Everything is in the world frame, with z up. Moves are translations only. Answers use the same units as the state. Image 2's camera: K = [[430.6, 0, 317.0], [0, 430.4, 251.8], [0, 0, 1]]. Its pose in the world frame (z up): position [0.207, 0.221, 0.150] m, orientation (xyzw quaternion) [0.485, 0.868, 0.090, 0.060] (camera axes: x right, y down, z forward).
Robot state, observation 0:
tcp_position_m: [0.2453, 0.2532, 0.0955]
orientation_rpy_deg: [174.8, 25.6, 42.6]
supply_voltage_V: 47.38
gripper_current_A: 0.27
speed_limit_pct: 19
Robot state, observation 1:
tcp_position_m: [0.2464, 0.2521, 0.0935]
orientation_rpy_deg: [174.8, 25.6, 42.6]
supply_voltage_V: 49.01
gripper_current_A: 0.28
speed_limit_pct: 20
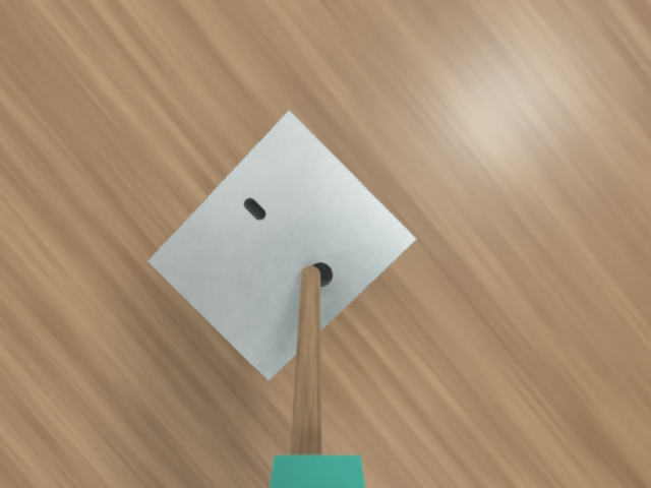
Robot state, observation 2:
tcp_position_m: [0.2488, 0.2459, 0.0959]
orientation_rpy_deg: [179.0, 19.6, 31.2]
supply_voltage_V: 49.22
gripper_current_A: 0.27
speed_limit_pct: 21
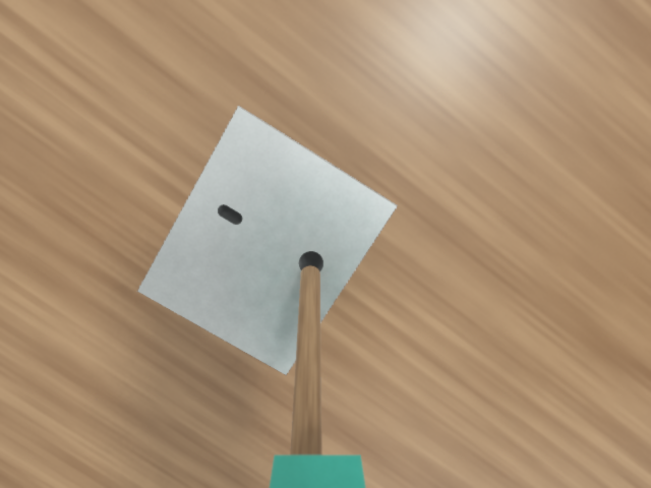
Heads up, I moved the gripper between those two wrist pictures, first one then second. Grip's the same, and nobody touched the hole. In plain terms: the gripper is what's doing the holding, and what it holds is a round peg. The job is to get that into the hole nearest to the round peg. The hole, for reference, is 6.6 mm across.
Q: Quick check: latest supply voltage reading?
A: 49.22 V
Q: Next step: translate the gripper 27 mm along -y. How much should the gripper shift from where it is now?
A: [0.0000, -0.0270, 0.0000]
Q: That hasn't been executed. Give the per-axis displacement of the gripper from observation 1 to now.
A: [0.0024, -0.0062, 0.0024]
